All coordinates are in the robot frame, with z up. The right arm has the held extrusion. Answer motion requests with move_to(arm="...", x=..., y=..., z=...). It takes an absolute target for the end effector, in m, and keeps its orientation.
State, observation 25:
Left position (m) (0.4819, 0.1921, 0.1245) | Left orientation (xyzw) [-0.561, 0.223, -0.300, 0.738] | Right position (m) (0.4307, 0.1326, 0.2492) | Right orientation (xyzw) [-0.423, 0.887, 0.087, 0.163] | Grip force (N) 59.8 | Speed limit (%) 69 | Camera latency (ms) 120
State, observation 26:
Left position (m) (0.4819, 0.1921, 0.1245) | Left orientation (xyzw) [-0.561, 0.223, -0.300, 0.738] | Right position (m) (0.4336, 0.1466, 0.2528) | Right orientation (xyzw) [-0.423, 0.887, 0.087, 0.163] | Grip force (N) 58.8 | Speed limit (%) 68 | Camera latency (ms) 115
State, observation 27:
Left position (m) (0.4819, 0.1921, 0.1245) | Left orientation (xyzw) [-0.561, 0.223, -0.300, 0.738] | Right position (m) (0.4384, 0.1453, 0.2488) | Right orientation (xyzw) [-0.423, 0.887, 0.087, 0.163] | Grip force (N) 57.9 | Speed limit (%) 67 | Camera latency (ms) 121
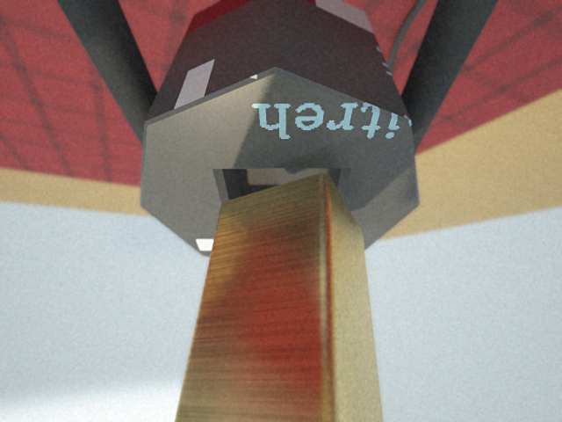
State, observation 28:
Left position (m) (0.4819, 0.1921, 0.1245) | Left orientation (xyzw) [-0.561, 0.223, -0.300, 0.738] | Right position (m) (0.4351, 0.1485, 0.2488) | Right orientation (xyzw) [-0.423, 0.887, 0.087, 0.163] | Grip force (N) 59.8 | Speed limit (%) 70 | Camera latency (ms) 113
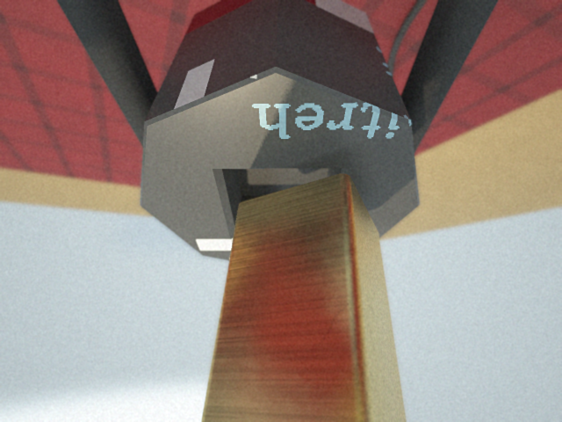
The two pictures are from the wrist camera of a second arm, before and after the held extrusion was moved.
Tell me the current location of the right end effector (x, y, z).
(0.4351, 0.1485, 0.2488)
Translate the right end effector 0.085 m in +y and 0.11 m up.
move_to(arm="right", x=0.4351, y=0.2335, z=0.3588)
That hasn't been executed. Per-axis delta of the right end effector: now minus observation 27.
(-0.0033, 0.0032, 0.0000)
